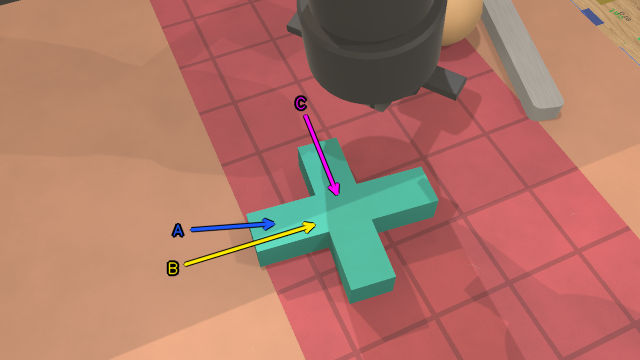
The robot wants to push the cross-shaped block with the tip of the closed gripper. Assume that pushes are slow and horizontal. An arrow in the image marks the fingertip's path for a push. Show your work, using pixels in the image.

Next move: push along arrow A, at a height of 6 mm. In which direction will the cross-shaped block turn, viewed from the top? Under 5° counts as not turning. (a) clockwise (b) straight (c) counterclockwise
Center of mass: (342, 215)
Path: (192, 229) to (272, 223)
Looking along the push, its line passes 1 mm left of the center of mass.
That leaves almost no lever to turn it.
Answer: b
